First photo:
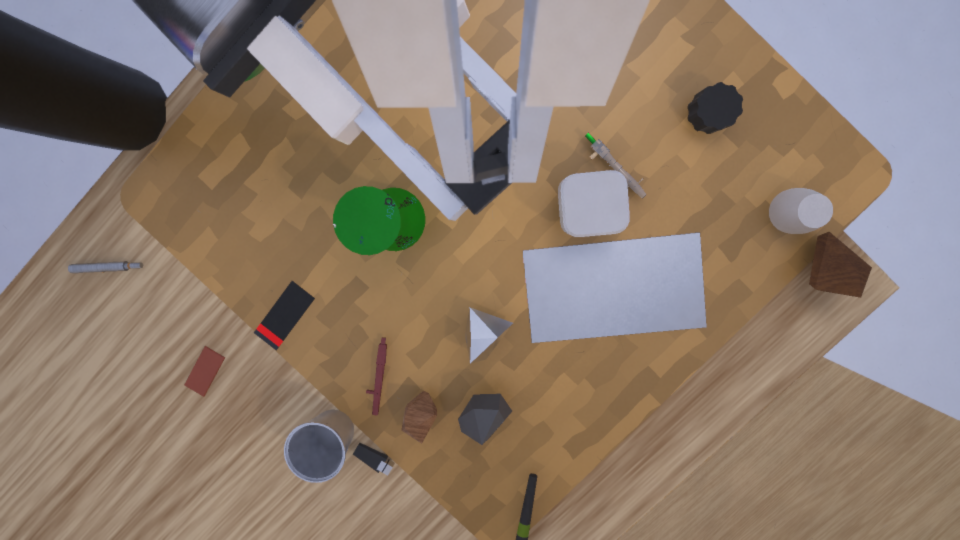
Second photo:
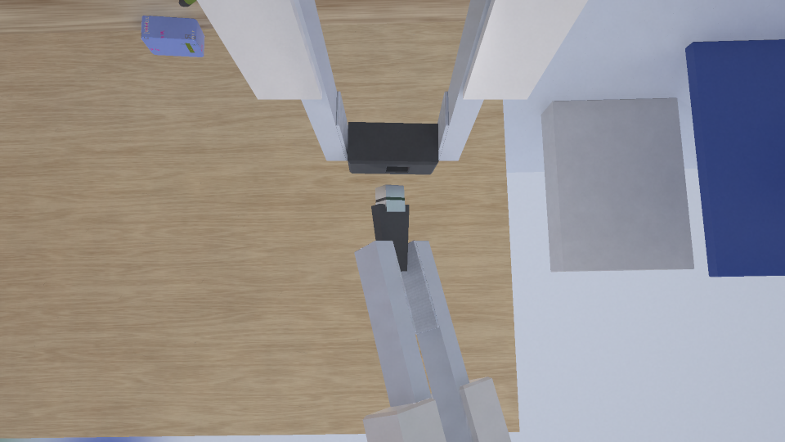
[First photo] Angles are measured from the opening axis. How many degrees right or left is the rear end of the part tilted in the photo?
4° right.

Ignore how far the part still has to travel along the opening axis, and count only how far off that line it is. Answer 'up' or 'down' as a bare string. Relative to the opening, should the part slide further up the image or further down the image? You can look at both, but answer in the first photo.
up

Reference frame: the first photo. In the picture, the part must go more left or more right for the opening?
More right

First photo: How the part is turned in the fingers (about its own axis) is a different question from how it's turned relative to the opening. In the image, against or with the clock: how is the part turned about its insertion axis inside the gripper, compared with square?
against the clock

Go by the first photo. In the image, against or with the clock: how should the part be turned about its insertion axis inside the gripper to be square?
with the clock

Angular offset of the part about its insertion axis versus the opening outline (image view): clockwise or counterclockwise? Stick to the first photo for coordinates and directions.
clockwise

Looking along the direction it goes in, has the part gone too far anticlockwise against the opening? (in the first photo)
No

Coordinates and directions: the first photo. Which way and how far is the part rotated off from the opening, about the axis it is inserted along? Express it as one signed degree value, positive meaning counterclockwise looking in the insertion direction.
-28°
